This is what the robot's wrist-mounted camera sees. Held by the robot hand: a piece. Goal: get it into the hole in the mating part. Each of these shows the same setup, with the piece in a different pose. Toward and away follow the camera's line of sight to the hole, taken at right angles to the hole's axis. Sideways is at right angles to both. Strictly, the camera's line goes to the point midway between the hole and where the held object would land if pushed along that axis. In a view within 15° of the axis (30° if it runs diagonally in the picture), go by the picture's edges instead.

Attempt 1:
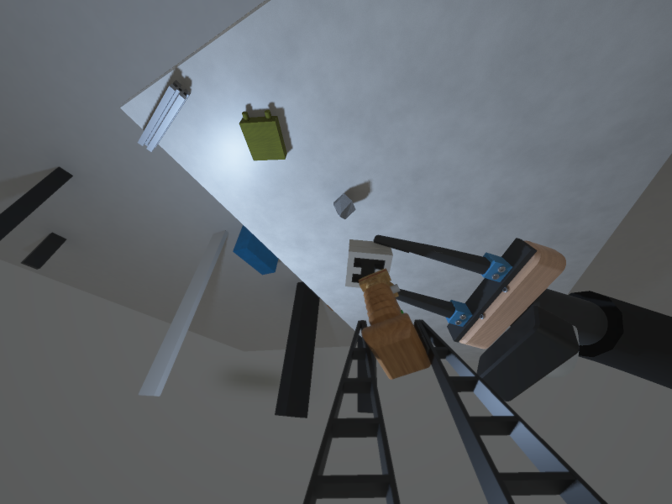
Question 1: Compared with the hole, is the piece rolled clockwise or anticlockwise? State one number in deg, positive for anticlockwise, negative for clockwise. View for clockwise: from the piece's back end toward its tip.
+30

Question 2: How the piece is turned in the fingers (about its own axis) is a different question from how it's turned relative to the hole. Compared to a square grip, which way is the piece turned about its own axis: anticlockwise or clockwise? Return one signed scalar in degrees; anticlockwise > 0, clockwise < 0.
+27

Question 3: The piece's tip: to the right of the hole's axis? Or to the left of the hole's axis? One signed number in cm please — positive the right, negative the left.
+0.6

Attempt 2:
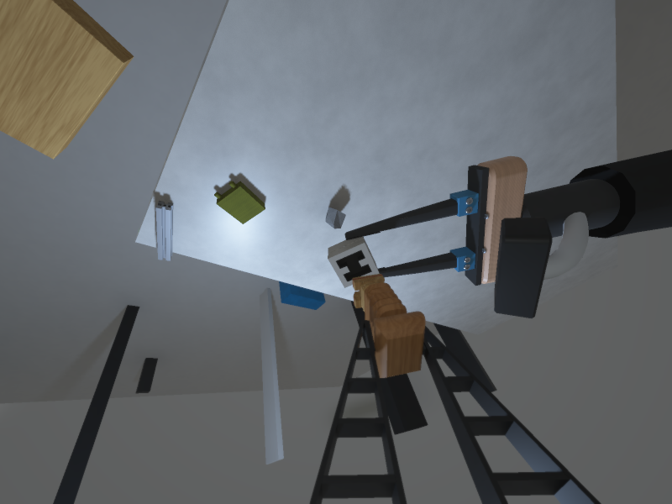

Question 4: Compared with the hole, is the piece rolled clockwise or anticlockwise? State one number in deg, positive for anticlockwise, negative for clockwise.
-22

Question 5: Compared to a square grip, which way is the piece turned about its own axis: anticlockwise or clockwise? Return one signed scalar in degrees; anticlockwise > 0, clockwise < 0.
+4

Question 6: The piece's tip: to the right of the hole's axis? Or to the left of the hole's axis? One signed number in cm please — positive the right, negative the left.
+0.6

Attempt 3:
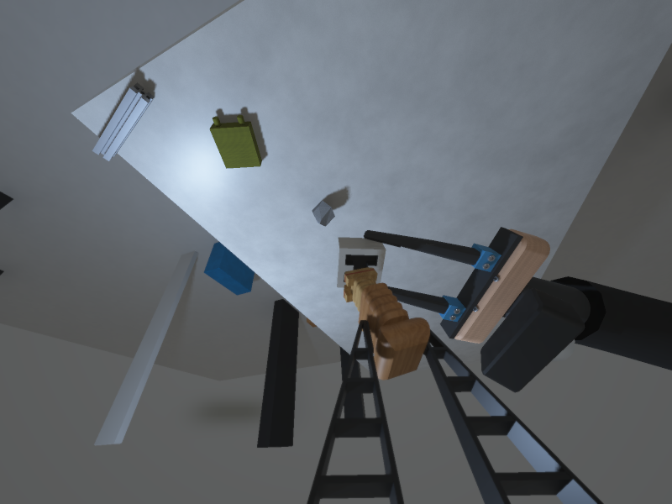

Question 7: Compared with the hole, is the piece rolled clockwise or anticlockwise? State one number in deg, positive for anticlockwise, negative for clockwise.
+3

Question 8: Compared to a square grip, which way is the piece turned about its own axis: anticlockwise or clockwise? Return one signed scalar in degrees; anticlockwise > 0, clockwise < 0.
-1

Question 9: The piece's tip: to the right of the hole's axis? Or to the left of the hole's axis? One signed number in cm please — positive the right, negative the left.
-0.5

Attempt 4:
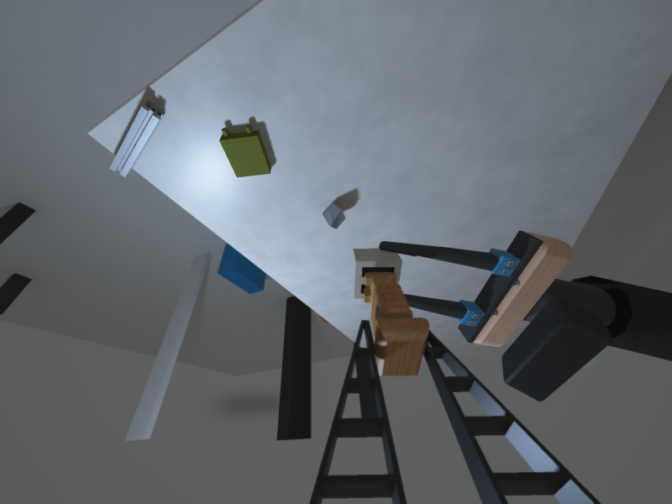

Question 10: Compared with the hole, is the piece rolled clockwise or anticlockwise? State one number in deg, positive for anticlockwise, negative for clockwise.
0

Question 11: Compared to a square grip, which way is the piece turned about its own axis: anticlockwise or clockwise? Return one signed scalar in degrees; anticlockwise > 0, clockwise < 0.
0

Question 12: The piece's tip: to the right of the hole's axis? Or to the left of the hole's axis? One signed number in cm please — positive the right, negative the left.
0.0

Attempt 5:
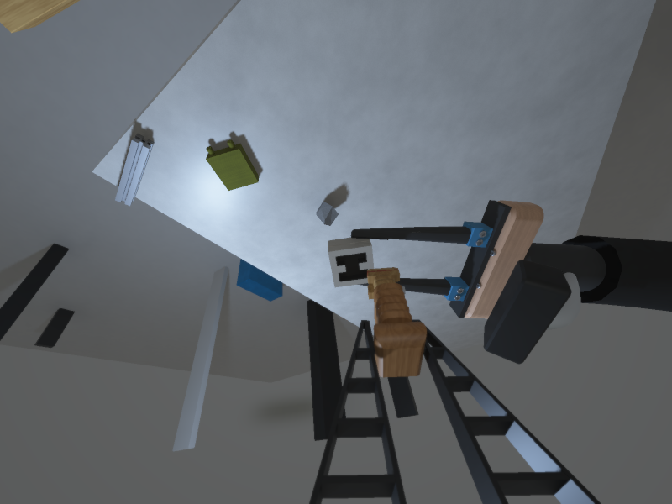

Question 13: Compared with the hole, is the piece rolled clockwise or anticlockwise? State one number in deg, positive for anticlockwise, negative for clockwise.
-2

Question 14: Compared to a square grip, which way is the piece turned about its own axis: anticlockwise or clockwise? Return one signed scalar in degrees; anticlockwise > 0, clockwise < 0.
+6

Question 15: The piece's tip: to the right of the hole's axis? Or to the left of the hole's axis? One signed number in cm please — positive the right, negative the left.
+2.1

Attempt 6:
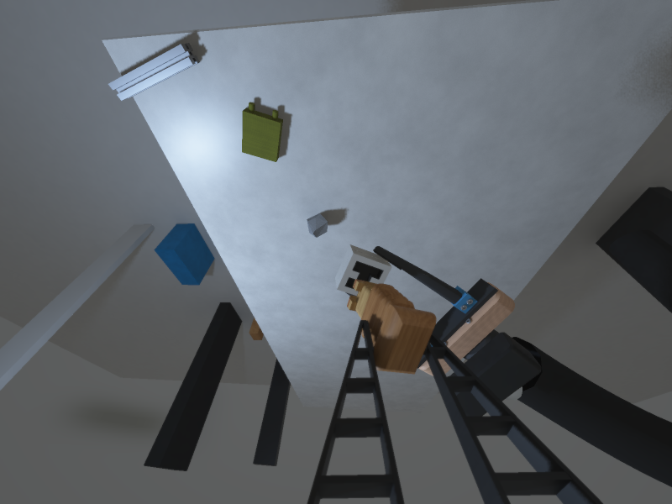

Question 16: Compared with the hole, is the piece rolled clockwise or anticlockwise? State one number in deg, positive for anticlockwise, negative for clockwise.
+4

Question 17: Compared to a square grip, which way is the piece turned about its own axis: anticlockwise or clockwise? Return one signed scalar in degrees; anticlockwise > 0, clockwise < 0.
-18

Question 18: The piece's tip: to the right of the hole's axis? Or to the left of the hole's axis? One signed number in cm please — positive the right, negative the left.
-0.6

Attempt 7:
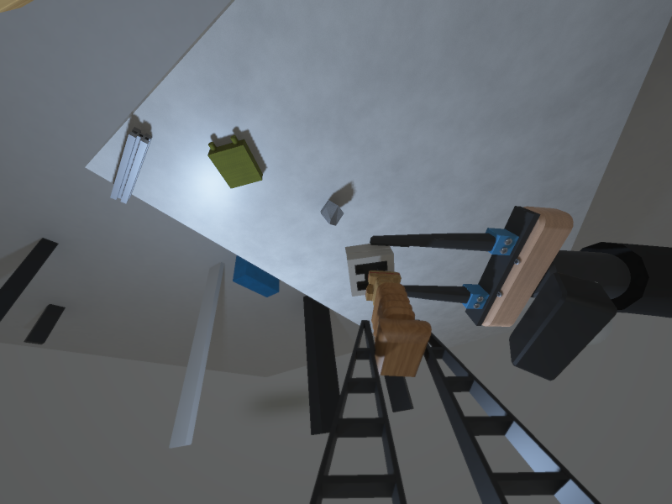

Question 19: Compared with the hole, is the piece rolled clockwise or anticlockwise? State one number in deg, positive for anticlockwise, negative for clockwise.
-11

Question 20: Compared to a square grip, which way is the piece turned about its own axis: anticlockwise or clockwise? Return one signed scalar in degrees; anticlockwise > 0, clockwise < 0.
-3

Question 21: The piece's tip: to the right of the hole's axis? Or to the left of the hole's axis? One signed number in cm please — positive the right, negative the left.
+0.6

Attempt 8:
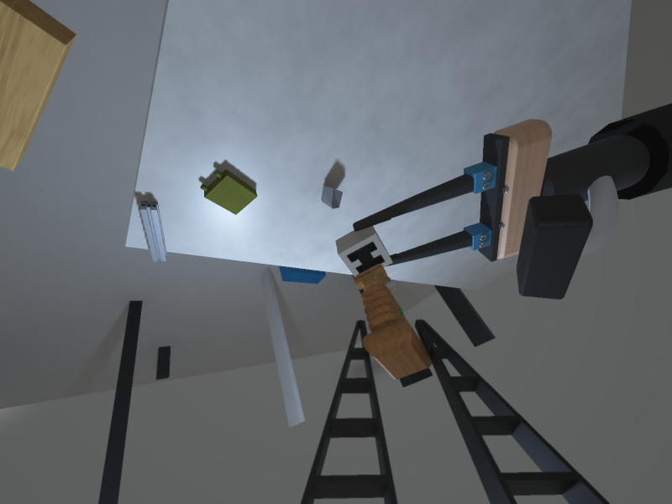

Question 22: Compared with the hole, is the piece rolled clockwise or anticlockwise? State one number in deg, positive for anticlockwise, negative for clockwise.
0

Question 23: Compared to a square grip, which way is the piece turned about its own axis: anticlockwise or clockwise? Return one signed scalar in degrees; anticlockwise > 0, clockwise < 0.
+31

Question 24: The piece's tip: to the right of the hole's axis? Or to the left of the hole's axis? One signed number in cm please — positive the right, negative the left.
0.0
